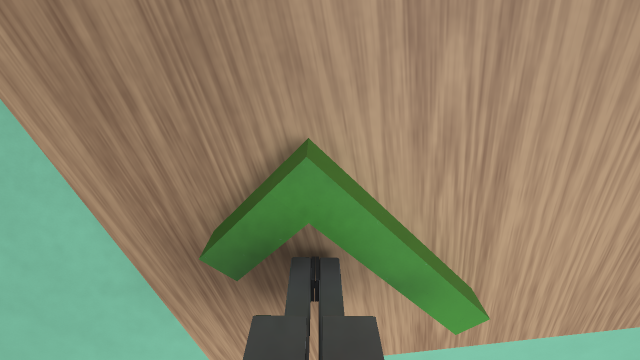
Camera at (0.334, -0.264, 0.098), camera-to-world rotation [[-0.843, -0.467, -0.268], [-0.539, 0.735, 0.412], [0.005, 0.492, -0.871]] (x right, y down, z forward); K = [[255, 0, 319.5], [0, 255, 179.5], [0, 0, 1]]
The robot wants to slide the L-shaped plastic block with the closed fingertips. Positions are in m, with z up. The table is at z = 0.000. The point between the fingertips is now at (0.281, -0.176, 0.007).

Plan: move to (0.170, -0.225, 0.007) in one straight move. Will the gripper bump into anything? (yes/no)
yes

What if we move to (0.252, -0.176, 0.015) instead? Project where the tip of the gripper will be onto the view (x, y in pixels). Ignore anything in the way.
(362, 301)

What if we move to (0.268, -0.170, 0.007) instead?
(329, 283)
